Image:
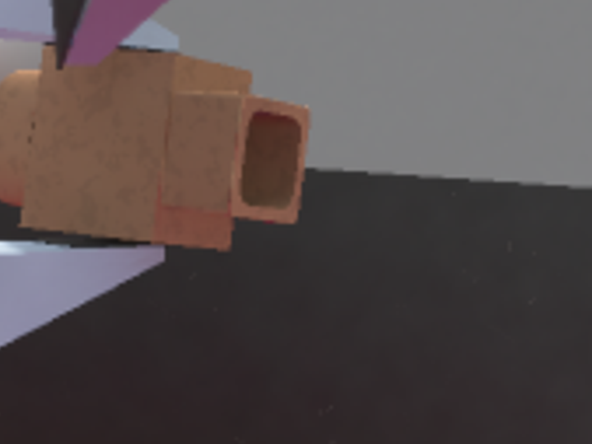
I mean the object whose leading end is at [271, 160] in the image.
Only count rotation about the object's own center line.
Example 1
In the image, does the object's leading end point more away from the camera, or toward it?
Toward
